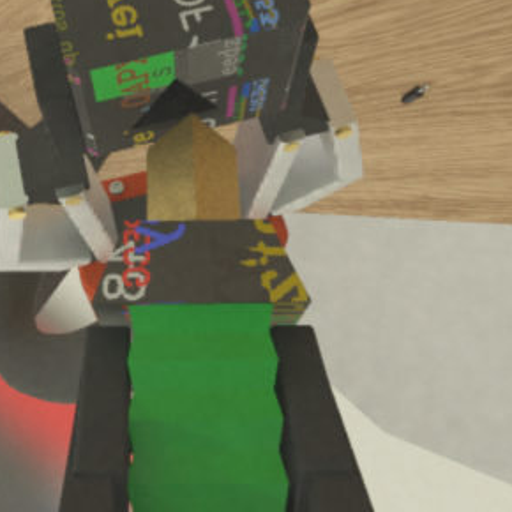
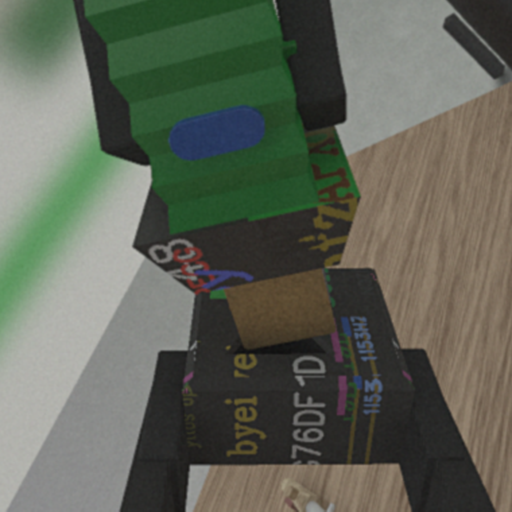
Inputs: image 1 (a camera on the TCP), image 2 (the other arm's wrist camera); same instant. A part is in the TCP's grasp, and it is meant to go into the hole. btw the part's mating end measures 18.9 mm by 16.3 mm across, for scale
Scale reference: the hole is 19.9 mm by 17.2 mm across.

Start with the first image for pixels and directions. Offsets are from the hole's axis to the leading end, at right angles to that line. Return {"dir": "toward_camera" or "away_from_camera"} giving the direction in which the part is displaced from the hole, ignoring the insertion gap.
{"dir": "away_from_camera"}
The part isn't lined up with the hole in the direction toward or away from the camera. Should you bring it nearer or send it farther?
Nearer
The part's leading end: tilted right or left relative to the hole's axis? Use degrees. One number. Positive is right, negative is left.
14
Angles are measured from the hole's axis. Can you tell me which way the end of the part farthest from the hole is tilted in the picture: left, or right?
Left
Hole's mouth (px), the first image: [176, 110]
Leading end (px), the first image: [191, 135]
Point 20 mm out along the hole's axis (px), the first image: [203, 199]
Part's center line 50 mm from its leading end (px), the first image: [201, 397]
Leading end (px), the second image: [288, 323]
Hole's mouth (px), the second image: [278, 331]
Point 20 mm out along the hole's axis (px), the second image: [280, 255]
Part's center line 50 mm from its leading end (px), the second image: [225, 104]
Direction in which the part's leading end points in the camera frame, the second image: [0.25, 0.85, 0.47]
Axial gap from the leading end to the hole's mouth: 5.0 mm
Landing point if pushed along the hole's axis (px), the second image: [288, 341]
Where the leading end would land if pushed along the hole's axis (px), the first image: [184, 114]
